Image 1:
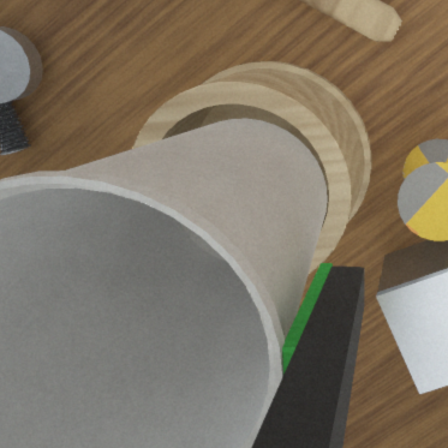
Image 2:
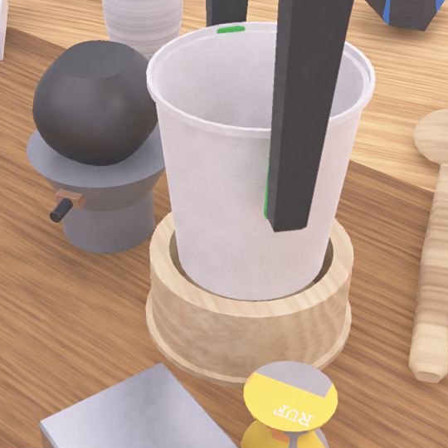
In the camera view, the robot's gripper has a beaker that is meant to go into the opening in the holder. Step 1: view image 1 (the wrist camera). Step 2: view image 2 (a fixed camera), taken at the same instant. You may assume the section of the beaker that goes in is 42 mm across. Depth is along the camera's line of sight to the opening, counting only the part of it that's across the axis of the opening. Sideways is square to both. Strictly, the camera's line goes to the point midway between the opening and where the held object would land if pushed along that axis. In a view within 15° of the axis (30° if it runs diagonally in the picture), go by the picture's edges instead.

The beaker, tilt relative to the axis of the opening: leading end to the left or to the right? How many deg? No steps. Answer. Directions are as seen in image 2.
0 degrees
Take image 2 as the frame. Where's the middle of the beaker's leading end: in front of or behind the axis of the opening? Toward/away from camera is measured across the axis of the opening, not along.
in front
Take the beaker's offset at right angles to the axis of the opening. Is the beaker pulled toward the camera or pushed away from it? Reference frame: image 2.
pulled
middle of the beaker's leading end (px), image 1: [248, 195]
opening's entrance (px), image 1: [239, 191]
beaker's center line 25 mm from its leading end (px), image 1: [200, 244]
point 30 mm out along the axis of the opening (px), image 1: [175, 252]
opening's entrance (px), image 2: [250, 246]
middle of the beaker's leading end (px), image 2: [250, 251]
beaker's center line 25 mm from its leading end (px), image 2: [254, 180]
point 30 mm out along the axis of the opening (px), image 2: [255, 160]
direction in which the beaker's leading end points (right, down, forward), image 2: [0.02, 0.76, 0.64]
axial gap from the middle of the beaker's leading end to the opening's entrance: 0.2 mm
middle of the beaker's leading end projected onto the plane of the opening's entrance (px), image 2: [250, 252]
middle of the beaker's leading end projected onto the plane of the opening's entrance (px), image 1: [248, 194]
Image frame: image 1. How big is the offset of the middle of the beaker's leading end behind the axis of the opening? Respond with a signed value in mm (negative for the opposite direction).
-1.2
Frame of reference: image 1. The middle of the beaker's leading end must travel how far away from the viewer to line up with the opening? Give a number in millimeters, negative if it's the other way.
1.2
